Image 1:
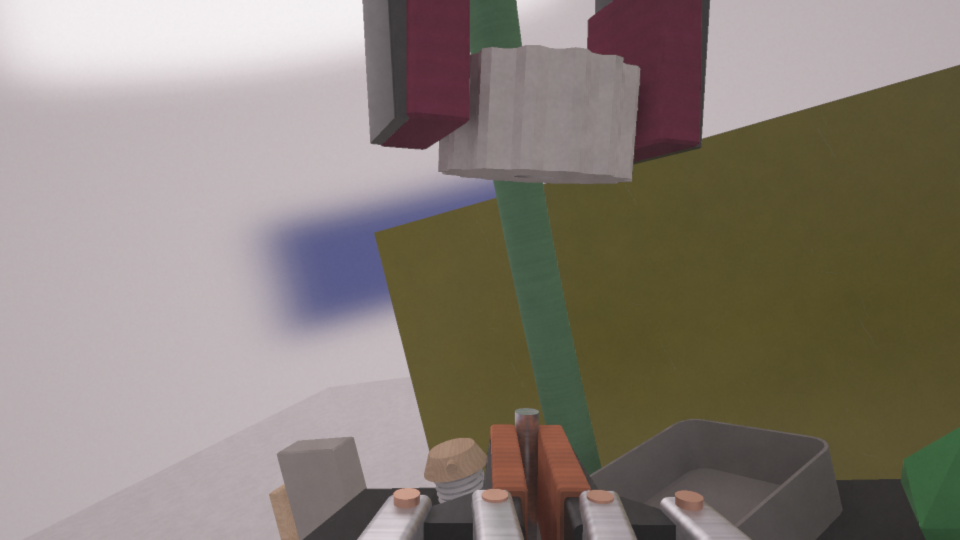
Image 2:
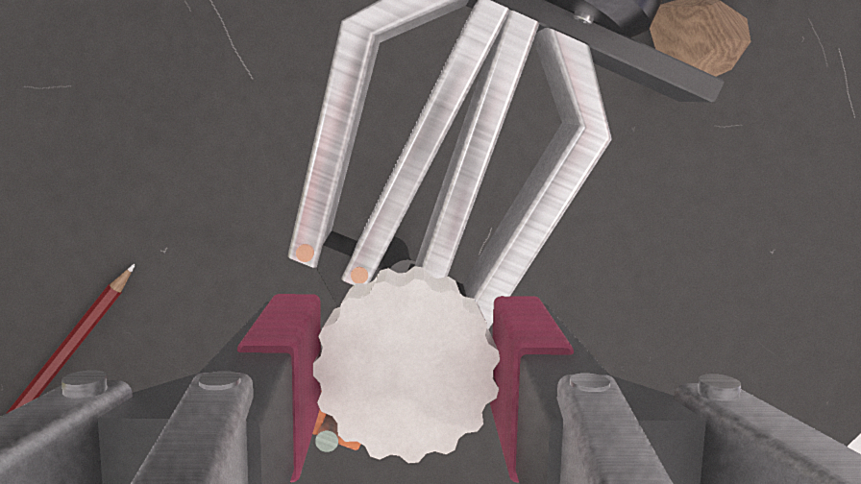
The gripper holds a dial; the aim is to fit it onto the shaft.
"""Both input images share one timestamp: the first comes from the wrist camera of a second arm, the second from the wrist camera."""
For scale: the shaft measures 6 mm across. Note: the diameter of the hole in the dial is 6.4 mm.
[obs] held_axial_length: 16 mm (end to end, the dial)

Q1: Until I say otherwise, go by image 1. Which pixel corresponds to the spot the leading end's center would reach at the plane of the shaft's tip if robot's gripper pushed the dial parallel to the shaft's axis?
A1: [531, 496]
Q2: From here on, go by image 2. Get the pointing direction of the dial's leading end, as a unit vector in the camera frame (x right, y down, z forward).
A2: [-0.02, -0.09, 1.00]
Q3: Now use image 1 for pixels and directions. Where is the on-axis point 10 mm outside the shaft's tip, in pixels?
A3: [527, 372]
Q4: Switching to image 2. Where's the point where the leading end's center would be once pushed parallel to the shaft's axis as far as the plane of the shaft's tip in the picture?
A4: [408, 281]
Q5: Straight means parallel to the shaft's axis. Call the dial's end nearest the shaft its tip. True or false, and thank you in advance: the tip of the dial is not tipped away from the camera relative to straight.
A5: False
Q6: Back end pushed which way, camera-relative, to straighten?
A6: Away from the camera.
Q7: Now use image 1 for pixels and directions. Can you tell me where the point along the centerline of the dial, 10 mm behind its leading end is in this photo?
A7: [537, 113]
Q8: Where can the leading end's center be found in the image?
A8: [533, 177]
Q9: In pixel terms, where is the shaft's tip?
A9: [526, 411]
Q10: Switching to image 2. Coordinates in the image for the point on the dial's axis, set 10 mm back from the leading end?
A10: [406, 362]
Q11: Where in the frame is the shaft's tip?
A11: [326, 441]
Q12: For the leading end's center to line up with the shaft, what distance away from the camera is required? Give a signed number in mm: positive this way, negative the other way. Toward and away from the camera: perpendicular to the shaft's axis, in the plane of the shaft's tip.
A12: 46.6
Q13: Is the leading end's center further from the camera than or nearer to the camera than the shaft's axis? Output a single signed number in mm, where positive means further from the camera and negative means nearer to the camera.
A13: -46.6
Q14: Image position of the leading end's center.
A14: [407, 348]
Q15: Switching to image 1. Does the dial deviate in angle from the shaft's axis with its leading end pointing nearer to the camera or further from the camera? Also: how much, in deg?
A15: 4.4 deg further
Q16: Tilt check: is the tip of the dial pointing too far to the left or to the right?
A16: left
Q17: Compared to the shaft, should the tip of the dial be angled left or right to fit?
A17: Right.
